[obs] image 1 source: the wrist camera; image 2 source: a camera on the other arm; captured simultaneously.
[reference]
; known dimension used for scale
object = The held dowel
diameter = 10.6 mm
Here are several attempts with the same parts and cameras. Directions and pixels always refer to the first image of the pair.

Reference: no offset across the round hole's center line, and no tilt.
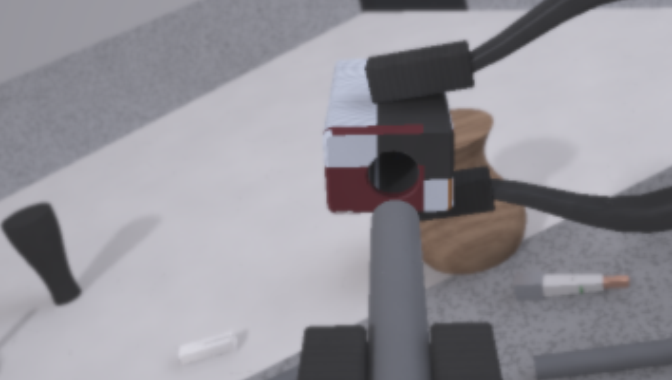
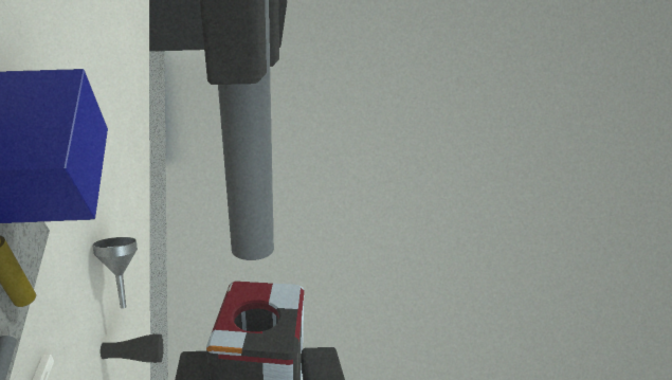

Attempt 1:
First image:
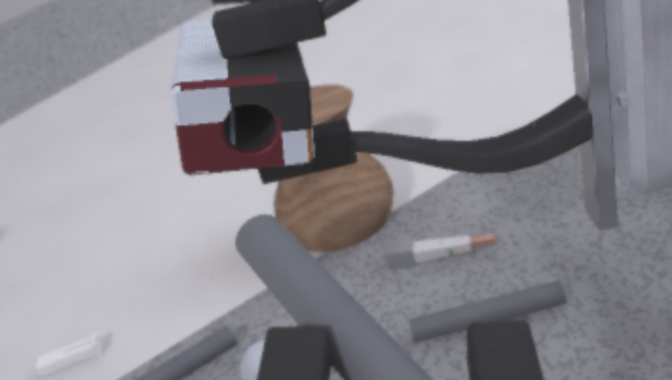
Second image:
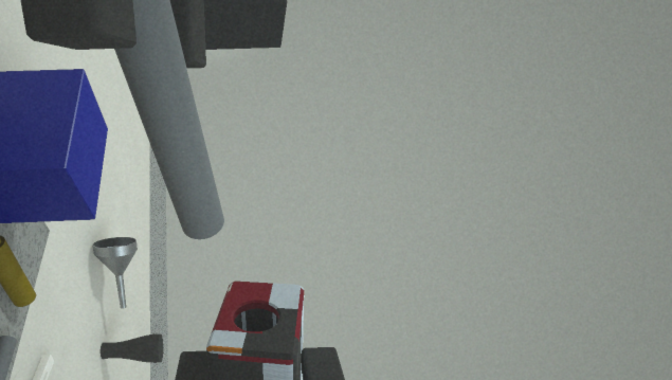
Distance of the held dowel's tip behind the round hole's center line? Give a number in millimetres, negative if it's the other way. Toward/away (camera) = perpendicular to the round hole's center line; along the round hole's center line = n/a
12.1
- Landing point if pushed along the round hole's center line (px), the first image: [253, 175]
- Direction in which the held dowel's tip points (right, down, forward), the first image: [-0.55, -0.38, 0.75]

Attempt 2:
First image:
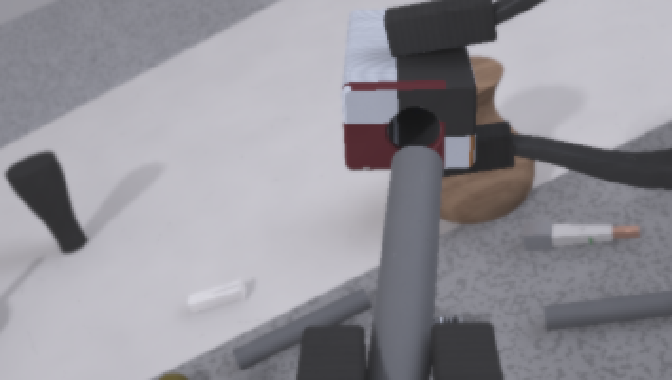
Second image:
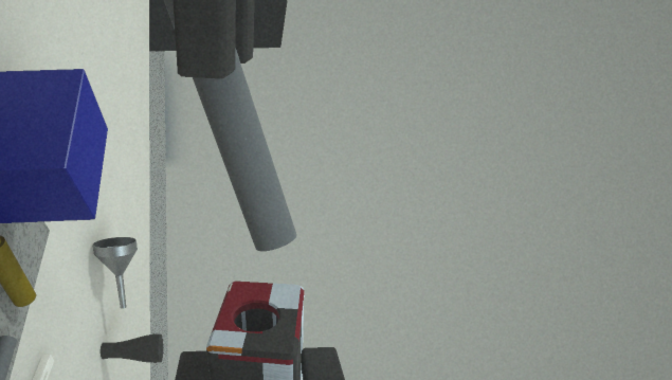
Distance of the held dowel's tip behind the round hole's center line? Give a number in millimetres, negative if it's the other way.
-5.8
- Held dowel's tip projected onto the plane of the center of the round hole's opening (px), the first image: [413, 110]
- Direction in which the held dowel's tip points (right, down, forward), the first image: [0.09, -0.75, 0.66]

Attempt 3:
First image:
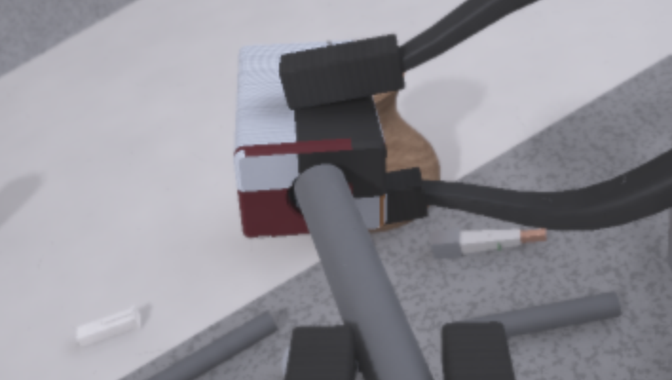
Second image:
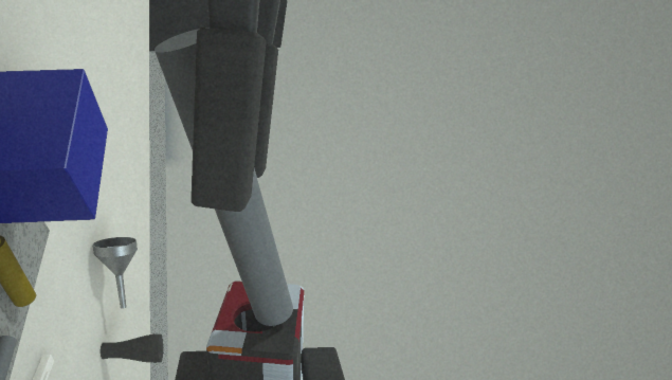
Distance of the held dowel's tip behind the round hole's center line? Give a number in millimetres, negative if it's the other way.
-4.9
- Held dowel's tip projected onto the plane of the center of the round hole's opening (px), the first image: [318, 177]
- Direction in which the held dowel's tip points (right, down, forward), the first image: [-0.34, -0.65, 0.68]

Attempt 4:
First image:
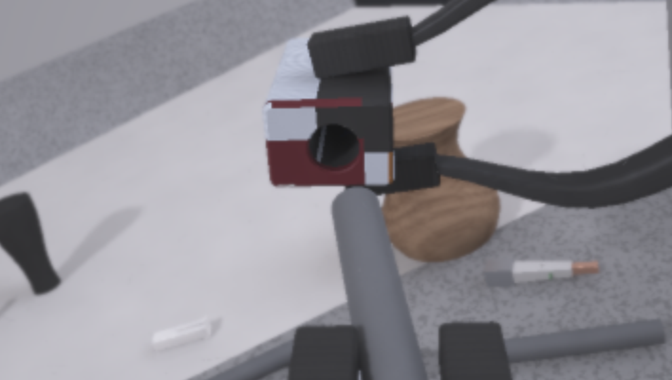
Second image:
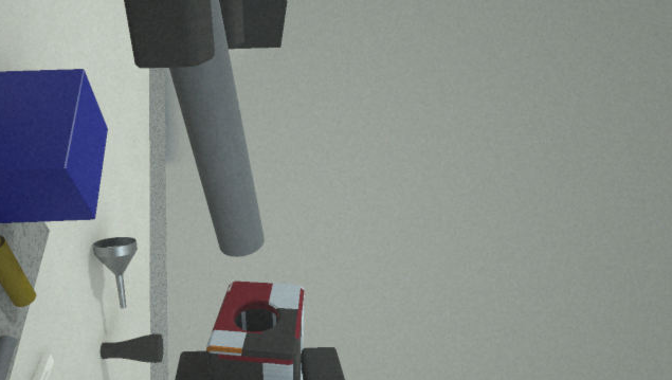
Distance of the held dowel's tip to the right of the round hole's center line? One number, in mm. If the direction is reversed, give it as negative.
6.2
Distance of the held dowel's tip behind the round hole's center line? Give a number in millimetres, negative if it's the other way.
0.4
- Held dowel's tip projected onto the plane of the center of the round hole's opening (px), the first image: [359, 153]
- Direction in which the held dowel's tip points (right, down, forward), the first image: [-0.17, -0.52, 0.84]

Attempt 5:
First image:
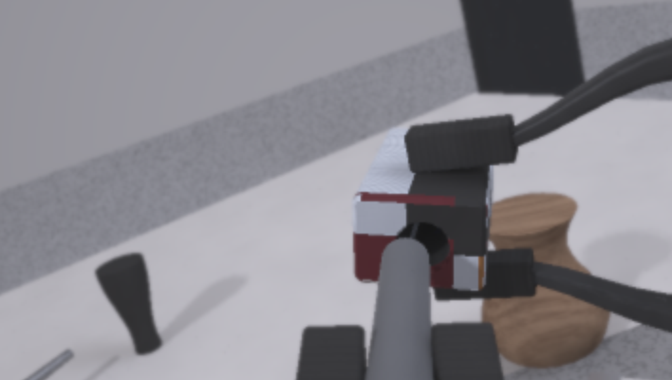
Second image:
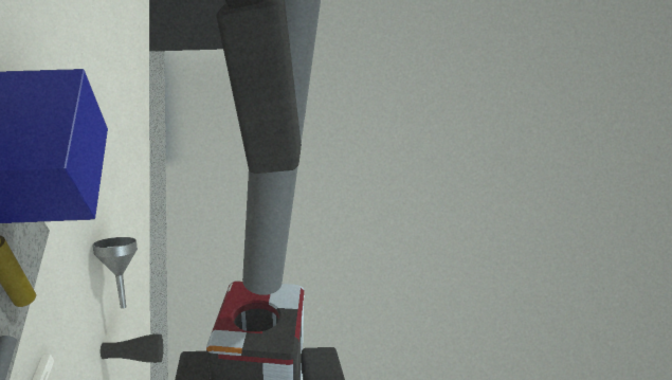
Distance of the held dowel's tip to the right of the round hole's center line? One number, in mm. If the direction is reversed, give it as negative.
-2.9
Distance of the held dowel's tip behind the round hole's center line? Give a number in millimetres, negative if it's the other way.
-1.0
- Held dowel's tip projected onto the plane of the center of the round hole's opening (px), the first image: [411, 240]
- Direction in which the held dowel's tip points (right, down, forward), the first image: [0.04, -0.22, 0.97]
